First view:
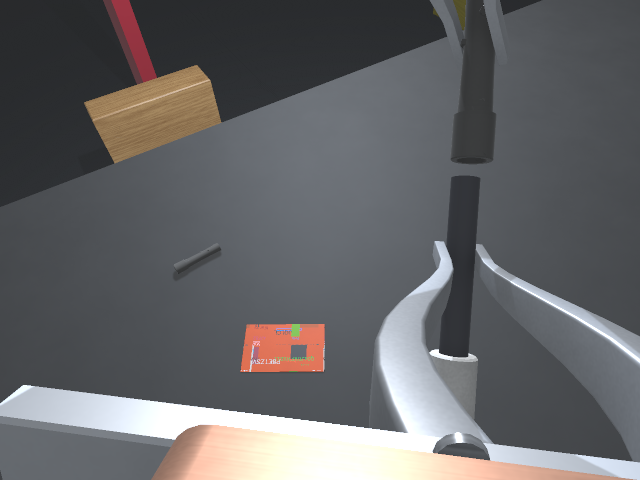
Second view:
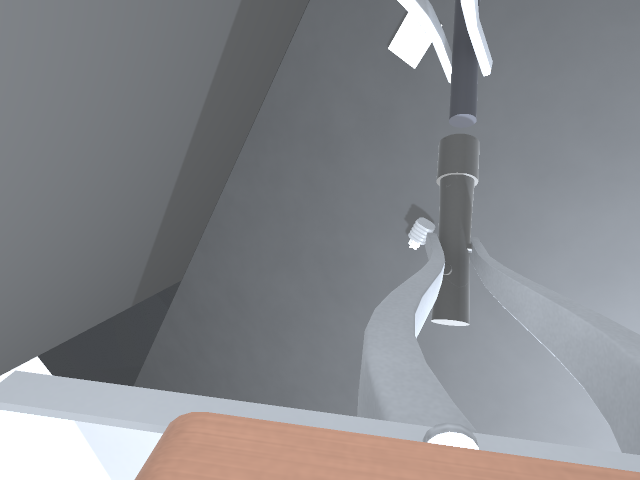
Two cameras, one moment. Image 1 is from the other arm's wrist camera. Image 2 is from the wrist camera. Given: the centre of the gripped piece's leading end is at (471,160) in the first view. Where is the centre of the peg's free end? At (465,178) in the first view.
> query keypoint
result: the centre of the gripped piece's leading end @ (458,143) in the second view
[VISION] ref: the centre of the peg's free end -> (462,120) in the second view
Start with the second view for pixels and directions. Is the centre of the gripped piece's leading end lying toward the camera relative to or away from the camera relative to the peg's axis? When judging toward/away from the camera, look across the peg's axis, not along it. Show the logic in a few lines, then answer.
The second view: leading end at (458,143), peg at (462,120)
The first view: leading end at (471,160), peg at (465,178)
Let g be the gap along the axis, d the offset away from the second view's camera, and s the offset to the right in the second view
s ≈ -0.9 mm
In the second view it looks 7.0 mm out along the axis: 0.86 g + 0.51 d = 7.0
In the first view it looks 5.5 mm out along the axis: 0.98 g - 0.19 d - 0.03 s = 5.5
Solving: g = 6.2 mm, d = 3.2 mm
So: away
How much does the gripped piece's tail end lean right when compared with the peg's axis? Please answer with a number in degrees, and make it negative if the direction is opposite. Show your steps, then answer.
Leading end at (458,143)
50 mm back along its center line: (451,293)
If it were straight, that would be at (452,294)
The difference has a component of 1.3 px left
At about 3.53 px/mm, that's 1.3 / 3.53 = 0.4 mm
Its tail end leans asin(0.4 / 50) = 0° that way
So: 0
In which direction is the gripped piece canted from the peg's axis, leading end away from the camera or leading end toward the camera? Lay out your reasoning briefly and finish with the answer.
If it were straight, the gripped piece would be seen about 62° from end-on
It's seen about 60° from end-on
Its tail end leans 62 - 60 = 2° toward the camera, so its leading end points away from the camera
So: away
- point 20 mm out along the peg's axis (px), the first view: (470,113)
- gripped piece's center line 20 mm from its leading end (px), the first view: (476,96)
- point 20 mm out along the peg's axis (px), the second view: (460,178)
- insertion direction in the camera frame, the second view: [0.12, -0.96, 0.26]
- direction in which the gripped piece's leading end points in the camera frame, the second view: [0.14, -0.95, 0.29]
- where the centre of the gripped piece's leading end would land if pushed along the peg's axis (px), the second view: (459,126)
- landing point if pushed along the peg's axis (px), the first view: (470,180)
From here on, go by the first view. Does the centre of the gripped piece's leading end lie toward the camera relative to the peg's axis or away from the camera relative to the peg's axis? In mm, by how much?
3.2 mm away
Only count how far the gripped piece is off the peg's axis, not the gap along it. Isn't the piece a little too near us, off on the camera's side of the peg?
No
